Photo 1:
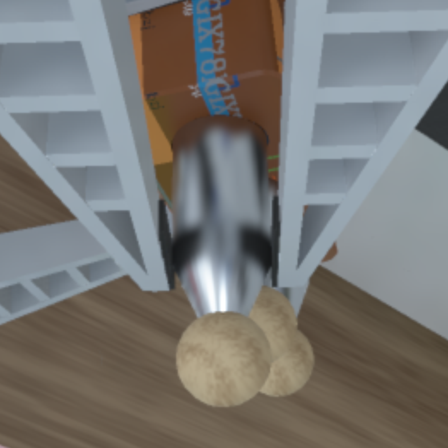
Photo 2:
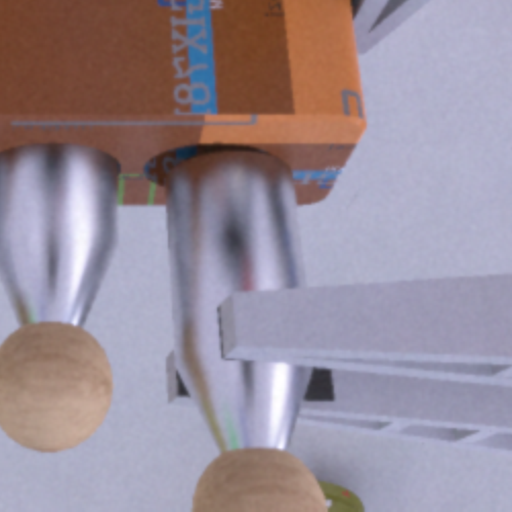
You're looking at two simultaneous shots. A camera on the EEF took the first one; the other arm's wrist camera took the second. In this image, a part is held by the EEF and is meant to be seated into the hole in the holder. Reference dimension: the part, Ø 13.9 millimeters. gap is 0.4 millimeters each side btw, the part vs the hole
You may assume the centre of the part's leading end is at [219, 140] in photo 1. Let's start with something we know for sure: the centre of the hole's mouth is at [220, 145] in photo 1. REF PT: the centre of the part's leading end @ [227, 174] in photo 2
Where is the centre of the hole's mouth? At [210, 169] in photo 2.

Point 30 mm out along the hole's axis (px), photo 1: [235, 331]
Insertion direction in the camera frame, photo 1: [-0.08, -0.89, 0.45]
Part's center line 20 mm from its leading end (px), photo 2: [245, 360]
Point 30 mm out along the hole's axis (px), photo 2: [228, 465]
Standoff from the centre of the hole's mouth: 0.5 mm
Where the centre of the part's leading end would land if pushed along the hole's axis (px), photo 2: [227, 170]
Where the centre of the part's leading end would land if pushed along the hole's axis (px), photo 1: [219, 137]
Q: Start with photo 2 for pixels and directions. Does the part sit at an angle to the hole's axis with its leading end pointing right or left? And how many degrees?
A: 1 degree left
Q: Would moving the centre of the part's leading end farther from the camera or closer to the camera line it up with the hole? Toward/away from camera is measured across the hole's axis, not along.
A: Closer
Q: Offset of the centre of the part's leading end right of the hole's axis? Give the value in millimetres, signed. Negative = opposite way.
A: 1.8
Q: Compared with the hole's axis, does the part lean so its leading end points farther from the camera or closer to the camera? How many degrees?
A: 3 degrees farther
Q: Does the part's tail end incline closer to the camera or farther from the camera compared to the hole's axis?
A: Closer
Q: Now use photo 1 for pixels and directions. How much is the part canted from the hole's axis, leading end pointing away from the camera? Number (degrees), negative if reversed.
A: 0
